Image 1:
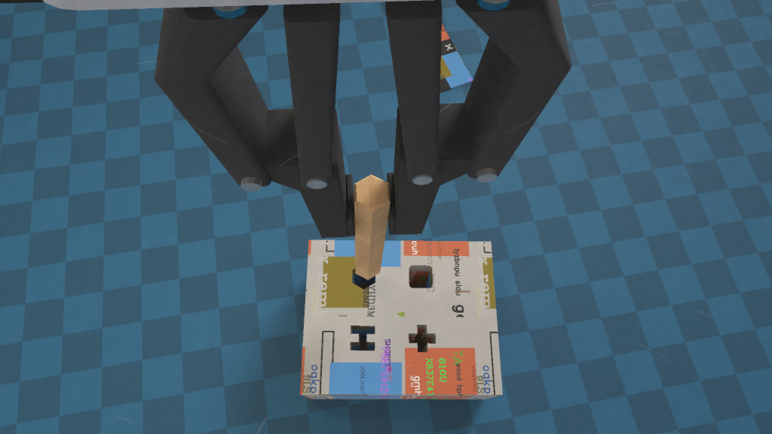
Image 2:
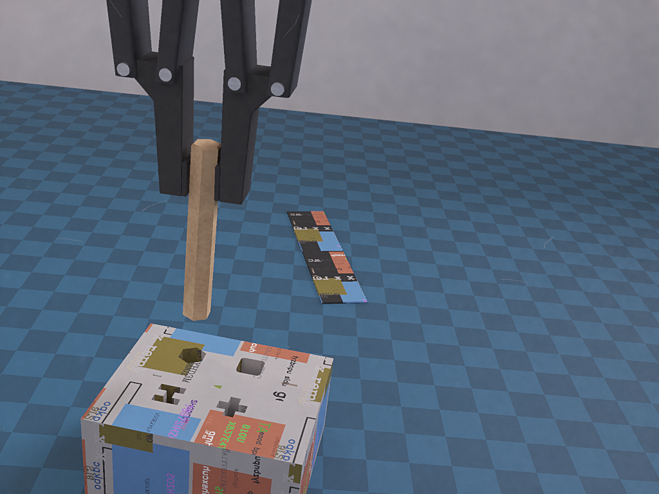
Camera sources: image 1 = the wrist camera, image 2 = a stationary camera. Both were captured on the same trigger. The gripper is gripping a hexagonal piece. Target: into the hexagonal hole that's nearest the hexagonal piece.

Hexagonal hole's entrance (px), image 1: (363, 276)
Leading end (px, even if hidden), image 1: (367, 266)
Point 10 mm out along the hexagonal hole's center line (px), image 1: (363, 270)
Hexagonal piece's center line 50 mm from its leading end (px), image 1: (370, 224)
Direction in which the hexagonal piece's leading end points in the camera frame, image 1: [-0.05, 0.37, 0.93]
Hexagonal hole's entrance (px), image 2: (192, 355)
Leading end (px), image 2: (196, 314)
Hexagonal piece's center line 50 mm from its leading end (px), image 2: (203, 206)
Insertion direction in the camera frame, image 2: [-0.11, 0.89, 0.45]
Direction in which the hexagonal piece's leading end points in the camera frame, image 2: [-0.13, 0.88, 0.46]
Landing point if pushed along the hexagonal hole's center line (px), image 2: (195, 358)
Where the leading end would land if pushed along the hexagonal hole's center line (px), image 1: (368, 280)
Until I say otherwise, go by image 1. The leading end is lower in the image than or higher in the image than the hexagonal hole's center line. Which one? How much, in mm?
Lower, 2.0 mm
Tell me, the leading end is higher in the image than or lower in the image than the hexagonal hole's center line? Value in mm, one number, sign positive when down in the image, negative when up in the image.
2.0
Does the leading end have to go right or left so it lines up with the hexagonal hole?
Left
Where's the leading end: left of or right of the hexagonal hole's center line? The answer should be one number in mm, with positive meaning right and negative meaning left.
2.0
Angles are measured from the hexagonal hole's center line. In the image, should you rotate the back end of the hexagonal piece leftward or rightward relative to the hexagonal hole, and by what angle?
Leftward, 2°
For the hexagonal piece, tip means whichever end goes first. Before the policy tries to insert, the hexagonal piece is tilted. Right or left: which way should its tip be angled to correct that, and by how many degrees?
Right, 2 degrees
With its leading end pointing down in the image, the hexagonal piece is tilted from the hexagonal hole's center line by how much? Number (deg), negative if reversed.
0
